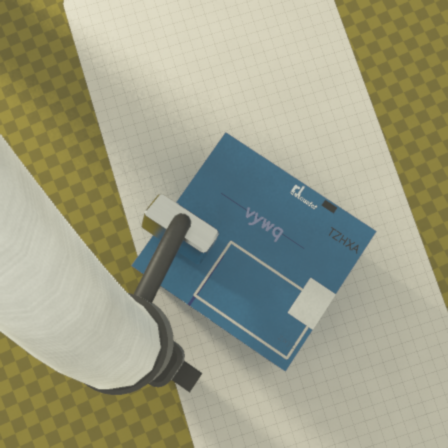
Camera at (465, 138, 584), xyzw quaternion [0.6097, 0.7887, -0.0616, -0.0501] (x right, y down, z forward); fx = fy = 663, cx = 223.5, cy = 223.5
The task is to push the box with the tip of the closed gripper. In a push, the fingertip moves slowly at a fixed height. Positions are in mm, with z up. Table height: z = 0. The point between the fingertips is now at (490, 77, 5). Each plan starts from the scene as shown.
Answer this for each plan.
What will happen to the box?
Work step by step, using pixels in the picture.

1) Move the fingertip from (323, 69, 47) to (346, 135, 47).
Center of mass: (251, 255)
Path: (183, 142) to (253, 188)
Looking along the push, its line passes 47 mm left of the center of mass.
Pushing on the left turns it clockwise.
Answer: It slides, and turns clockwise by about 20° (seen from above).

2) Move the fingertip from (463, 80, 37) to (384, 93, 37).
Center of mass: (251, 255)
Path: (153, 309) to (192, 220)
Looking along the push, its line passes 57 mm left of the center of mass.
Pushing on the left turns it clockwise.
Answer: It slides, and turns clockwise by about 30° (seen from above).
